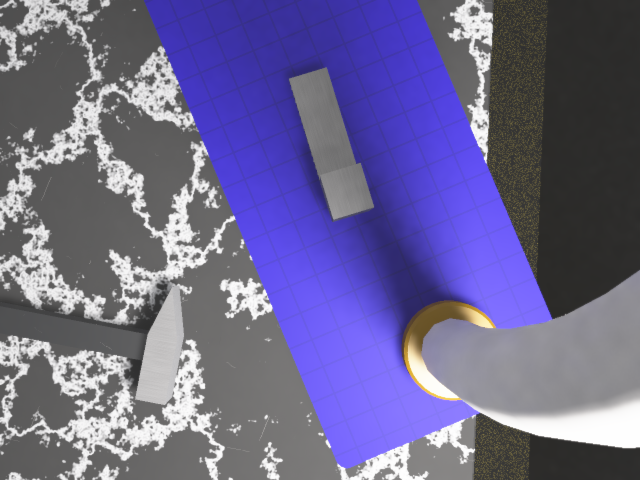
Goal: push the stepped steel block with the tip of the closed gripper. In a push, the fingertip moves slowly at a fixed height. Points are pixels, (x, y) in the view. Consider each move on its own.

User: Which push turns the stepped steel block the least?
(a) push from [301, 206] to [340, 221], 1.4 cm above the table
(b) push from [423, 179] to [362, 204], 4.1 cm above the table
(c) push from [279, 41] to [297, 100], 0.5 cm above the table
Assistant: (c)
